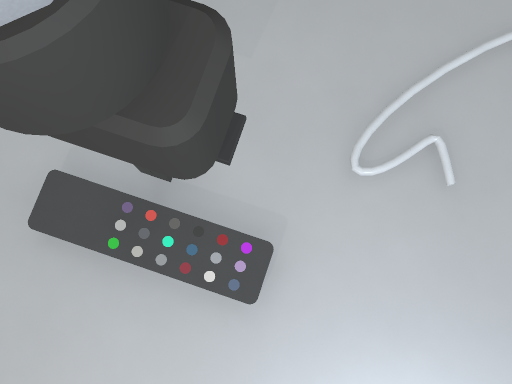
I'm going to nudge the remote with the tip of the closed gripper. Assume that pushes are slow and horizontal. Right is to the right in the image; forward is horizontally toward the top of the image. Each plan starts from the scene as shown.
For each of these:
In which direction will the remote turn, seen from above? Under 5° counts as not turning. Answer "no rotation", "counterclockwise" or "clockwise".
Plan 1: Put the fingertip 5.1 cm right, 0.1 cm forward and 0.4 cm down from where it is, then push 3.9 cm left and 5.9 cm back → clockwise
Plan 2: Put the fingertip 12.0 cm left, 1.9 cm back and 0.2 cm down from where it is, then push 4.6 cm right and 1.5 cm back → no rotation
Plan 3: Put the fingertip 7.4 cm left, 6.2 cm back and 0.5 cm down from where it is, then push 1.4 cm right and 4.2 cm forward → clockwise
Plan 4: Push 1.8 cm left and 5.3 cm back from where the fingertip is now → counterclockwise
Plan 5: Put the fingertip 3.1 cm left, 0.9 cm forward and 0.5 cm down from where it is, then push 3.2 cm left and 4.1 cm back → counterclockwise
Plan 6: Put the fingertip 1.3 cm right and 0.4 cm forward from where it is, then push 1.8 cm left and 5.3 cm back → no rotation
